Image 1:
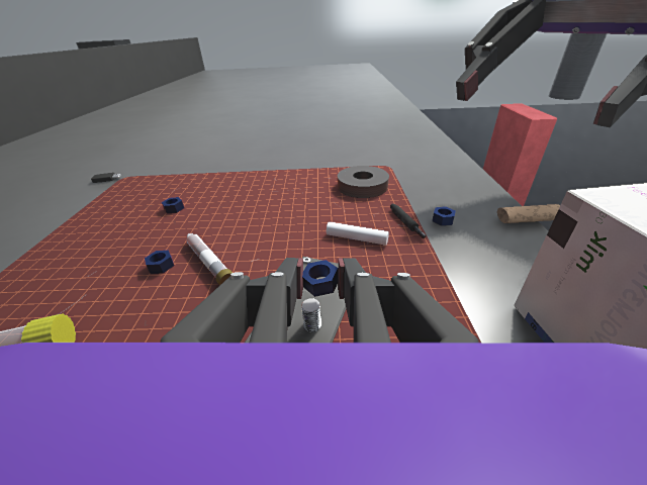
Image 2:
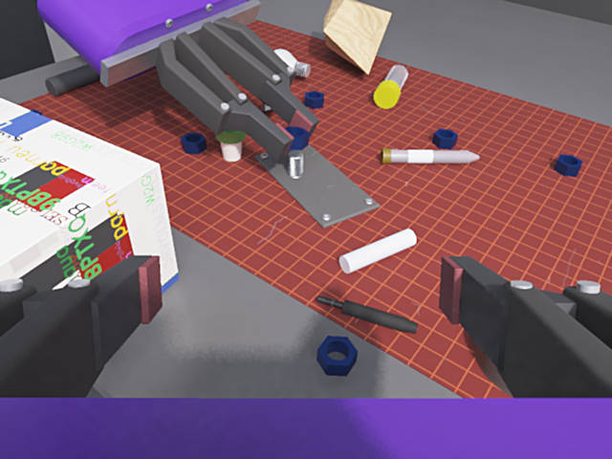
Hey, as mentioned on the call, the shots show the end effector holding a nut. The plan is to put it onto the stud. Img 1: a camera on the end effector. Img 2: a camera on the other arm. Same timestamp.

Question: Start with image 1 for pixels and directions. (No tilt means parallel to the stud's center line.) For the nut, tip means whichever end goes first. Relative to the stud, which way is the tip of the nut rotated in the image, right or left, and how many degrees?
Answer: Right, 5 degrees

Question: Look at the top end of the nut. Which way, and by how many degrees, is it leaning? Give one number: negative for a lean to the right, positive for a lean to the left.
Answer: +5°

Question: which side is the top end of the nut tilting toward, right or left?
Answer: left

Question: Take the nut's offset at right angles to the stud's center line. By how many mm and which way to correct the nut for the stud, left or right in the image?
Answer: 6.3 mm left

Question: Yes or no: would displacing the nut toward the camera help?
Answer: Yes
